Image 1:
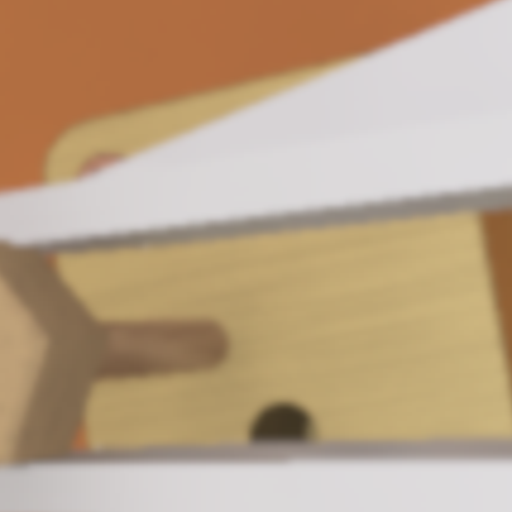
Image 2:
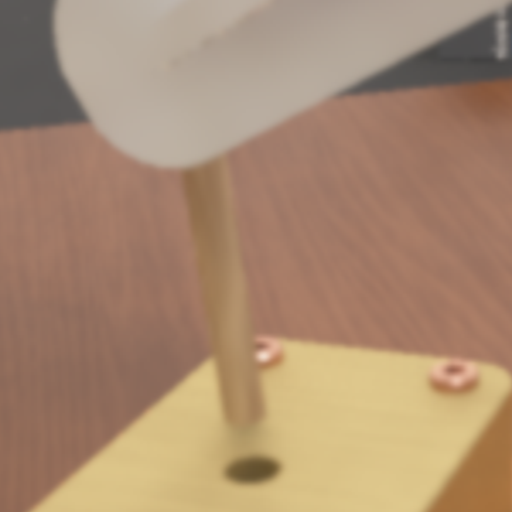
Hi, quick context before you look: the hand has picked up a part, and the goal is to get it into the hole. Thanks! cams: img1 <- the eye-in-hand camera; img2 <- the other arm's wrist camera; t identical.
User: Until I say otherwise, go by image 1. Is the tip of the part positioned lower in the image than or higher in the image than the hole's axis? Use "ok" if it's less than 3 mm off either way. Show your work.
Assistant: Tip at (203, 344), hole at (284, 436)
Gap along the axis ≈ 0.8 mm
Pushed straight in, it lands at (205, 344)
Its miss has a component of 92.3 px up in the image
Scale that way ≈ 13.36 px/mm
Offset = 92.3 / 13.36 = 6.9 mm
So: Higher
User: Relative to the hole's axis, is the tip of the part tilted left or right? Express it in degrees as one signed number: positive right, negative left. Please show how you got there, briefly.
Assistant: Tip at (203, 344)
30 mm back along its center line: (66, 353)
If it were straight, that would be at (85, 332)
The difference has a component of 18.5 px left
At about 15.04 px/mm, that's 18.5 / 15.04 = 1.2 mm
Its back end leans asin(1.2 / 30) = 2° that way, so its tip points right
So: 2
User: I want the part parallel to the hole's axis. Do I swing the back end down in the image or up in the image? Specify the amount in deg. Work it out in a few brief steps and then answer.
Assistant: Tip at (203, 344)
30 mm back along its center line: (66, 353)
If it were straight, that would be at (85, 332)
The difference has a component of 20.4 px down in the image
At about 15.59 px/mm, that's 20.4 / 15.59 = 1.3 mm
Its back end leans asin(1.3 / 30) = 2° that way, so its tip points up in the image
So: Up, 2°
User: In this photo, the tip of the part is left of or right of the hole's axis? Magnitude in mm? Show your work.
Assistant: Tip at (203, 344), hole at (284, 436)
Gap along the axis ≈ 0.8 mm
Pushed straight in, it lands at (205, 344)
Its miss has a component of 77.9 px left
Scale that way ≈ 13.27 px/mm
Offset = 77.9 / 13.27 = 5.9 mm
So: Left, 5.9 mm
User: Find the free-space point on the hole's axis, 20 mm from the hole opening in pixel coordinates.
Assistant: (217, 439)
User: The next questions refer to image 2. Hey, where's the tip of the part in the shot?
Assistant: (245, 416)
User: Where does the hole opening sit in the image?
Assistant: (252, 470)
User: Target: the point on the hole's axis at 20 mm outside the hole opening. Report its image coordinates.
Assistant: (231, 255)
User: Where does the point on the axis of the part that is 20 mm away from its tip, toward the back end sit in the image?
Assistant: (211, 213)
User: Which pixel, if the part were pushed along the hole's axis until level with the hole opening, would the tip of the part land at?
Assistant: (246, 424)
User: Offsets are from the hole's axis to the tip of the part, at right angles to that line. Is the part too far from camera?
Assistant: Yes
